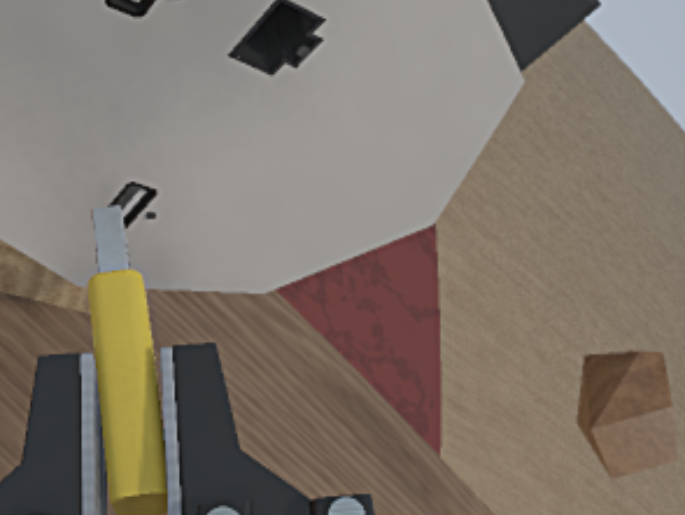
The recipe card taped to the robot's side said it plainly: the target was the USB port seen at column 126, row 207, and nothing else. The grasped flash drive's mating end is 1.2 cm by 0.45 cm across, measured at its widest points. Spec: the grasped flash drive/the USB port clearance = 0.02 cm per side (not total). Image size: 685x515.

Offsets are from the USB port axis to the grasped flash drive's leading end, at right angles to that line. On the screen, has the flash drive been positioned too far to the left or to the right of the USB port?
It has been positioned too far to the left.
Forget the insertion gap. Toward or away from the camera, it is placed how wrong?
Too much toward the camera
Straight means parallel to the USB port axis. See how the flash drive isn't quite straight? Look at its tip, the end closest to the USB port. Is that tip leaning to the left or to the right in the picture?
Left
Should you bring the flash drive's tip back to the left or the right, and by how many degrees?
The right, 4°
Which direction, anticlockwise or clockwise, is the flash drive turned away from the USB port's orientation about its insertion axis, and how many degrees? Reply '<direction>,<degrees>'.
anticlockwise,35
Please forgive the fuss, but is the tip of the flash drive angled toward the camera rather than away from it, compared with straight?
Yes
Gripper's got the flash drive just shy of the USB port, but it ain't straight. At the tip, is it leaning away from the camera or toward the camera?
Toward
